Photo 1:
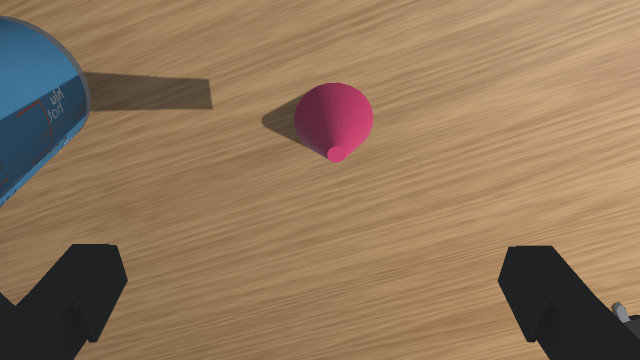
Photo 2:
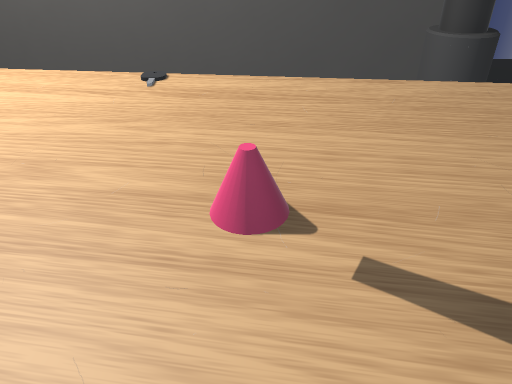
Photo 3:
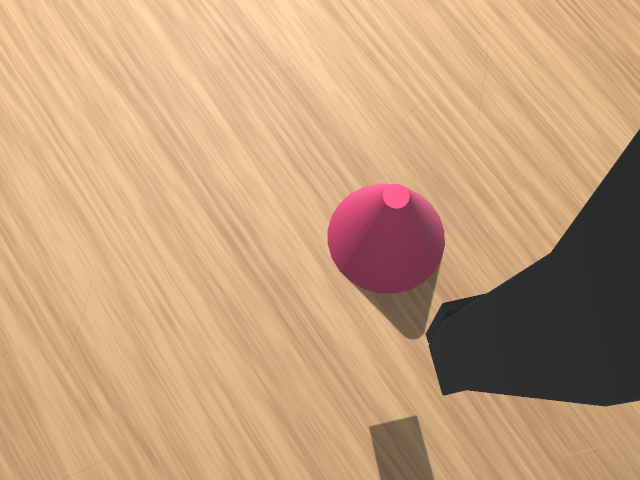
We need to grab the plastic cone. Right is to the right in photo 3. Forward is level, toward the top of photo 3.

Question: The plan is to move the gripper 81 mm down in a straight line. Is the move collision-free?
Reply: Yes
